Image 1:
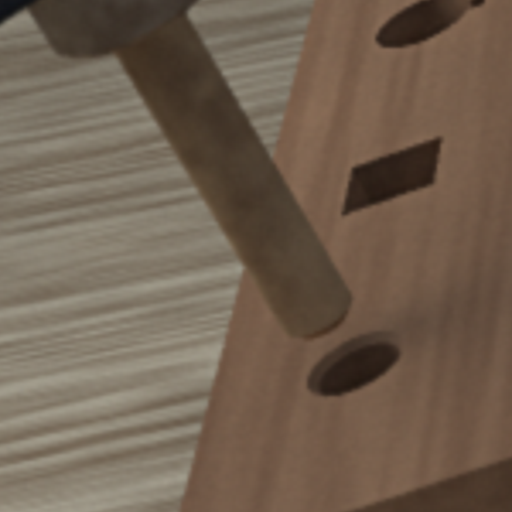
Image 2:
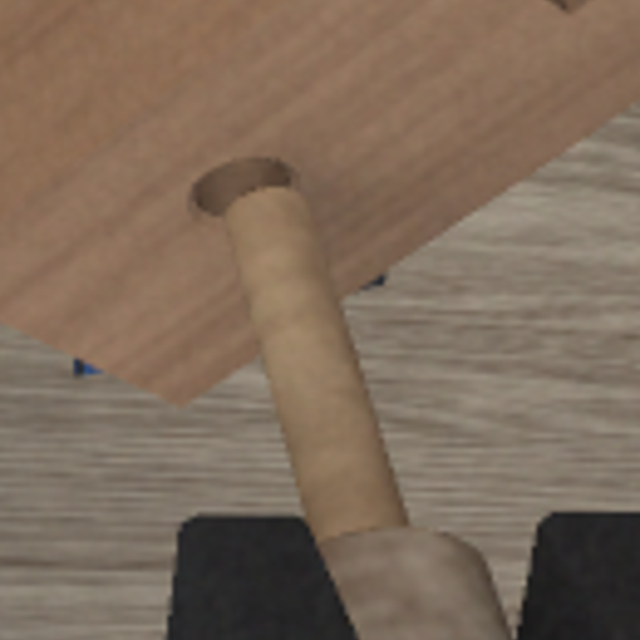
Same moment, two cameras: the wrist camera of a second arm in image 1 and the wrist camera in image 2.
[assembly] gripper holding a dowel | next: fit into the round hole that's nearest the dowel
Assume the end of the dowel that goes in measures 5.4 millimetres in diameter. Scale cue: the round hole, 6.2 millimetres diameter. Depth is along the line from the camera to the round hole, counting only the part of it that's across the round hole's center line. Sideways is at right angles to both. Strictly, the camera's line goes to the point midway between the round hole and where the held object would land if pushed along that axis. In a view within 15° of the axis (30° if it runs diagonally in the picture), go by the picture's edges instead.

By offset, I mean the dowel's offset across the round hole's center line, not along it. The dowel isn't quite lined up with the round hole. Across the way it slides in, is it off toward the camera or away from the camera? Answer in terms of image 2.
toward
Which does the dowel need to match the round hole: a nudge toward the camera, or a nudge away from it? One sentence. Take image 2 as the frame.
It needs a nudge away from the camera.
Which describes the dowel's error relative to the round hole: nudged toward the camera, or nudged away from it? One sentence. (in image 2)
It's nudged toward the camera.
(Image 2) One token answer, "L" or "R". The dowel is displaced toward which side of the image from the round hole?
R
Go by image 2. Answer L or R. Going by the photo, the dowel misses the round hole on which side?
R
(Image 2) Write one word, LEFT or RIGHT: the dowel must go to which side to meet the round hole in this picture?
LEFT
